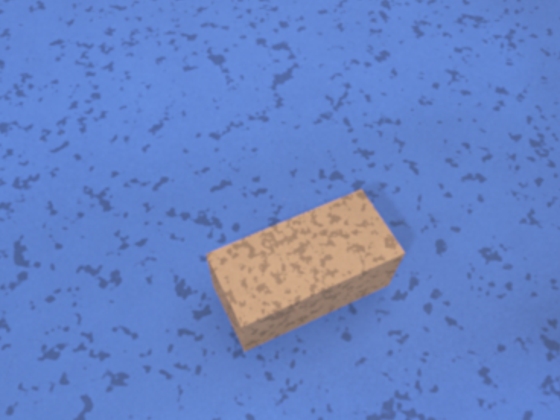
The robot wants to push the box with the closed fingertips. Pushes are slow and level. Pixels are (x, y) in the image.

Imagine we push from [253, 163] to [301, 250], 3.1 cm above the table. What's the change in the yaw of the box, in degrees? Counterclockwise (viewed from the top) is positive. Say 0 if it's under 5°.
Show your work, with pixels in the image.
In the image, it goes mostly down.
The center of mass is at [303, 270]. Projected to the push's height, it's at [304, 259].
The push's line passes through the center of mass.
Pushing down, through the center of mass, slides it with almost no turn.
Answer: 0
